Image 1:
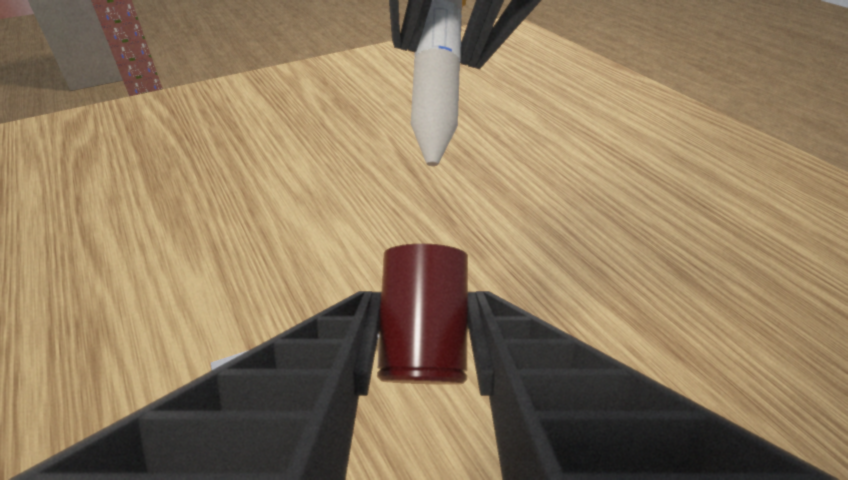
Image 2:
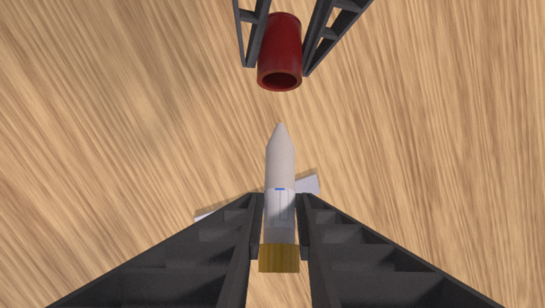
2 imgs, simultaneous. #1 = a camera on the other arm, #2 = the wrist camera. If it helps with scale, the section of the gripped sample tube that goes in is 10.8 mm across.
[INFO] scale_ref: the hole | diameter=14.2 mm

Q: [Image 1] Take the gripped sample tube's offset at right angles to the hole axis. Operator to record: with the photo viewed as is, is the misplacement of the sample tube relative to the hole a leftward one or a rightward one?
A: Rightward
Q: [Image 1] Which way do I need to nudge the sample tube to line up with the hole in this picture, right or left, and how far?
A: Left, 0.9 mm
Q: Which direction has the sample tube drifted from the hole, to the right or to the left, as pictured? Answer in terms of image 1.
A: It has drifted to the right.
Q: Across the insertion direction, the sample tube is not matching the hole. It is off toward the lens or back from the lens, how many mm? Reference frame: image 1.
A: Toward the lens, 4.0 mm.
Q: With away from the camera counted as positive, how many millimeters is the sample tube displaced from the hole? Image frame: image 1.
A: -4.0 mm
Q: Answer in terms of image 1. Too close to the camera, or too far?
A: Too close.
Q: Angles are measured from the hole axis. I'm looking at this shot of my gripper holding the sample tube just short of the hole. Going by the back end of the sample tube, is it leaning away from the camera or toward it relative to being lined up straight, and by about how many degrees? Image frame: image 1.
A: Toward the camera, 2°
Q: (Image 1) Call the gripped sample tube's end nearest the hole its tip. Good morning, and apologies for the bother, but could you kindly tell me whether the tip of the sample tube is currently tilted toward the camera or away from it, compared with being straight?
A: Away
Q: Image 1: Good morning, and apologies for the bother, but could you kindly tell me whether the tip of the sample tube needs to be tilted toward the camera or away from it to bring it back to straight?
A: Toward
